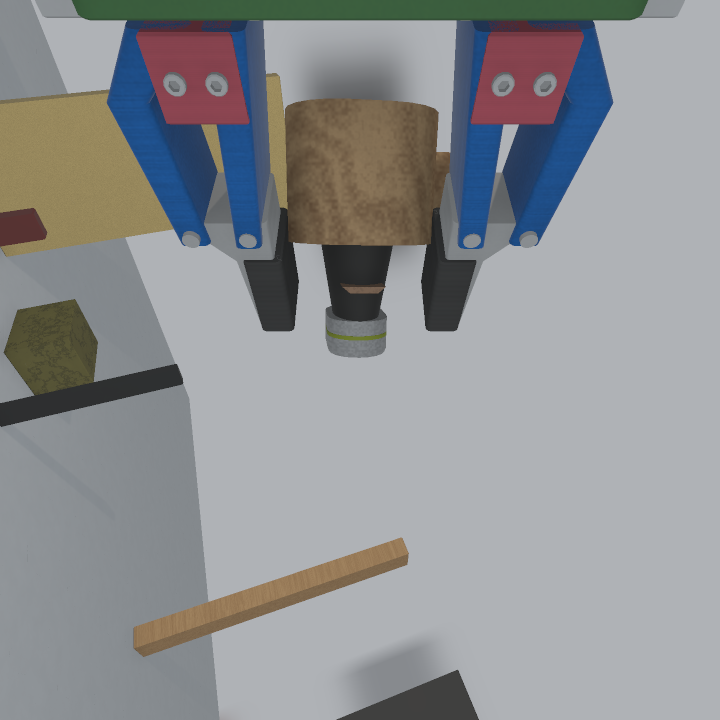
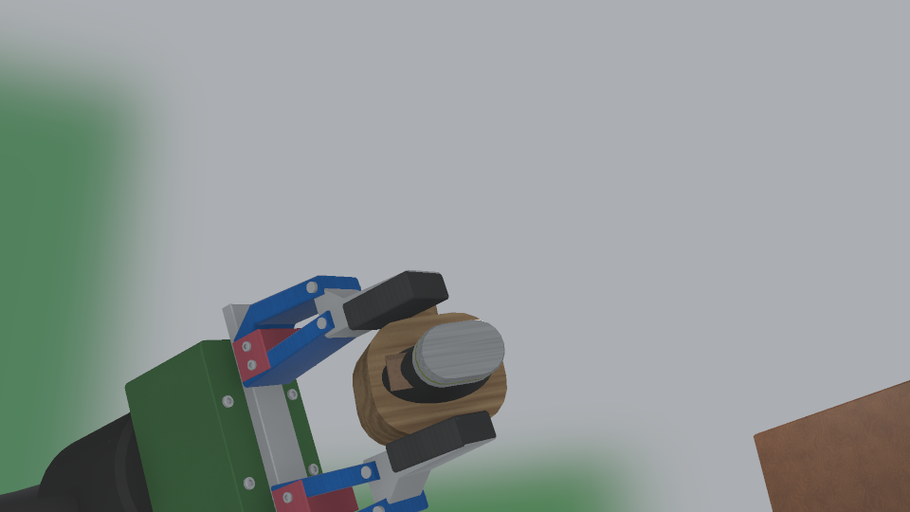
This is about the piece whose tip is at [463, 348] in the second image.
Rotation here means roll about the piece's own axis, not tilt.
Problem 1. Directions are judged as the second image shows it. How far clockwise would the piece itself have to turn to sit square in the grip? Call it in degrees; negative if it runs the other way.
-7
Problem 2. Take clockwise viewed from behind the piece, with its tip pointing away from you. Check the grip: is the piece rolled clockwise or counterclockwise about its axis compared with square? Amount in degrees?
7° counterclockwise
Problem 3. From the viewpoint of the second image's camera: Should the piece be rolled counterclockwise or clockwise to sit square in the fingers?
counterclockwise
